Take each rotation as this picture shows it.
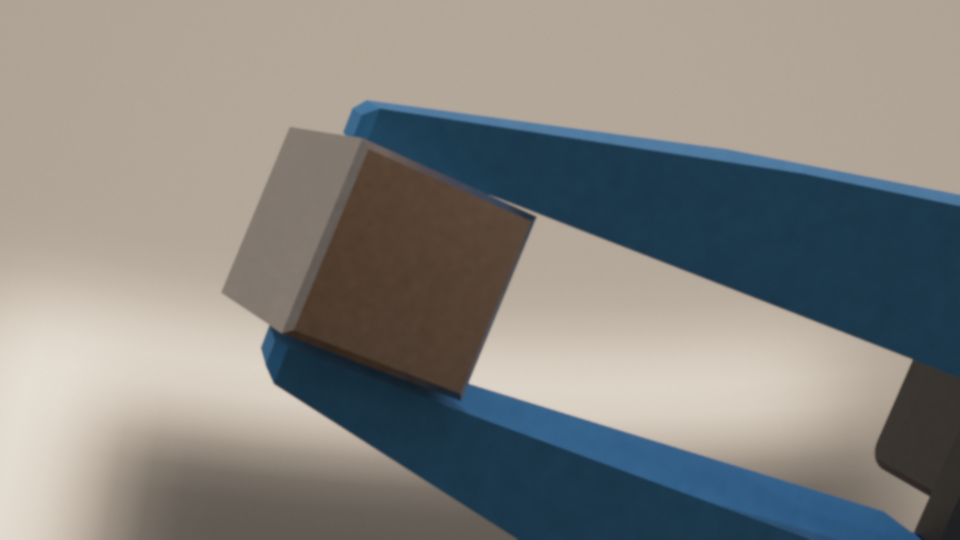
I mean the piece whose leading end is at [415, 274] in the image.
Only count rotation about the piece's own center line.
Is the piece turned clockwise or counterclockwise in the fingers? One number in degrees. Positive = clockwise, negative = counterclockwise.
4
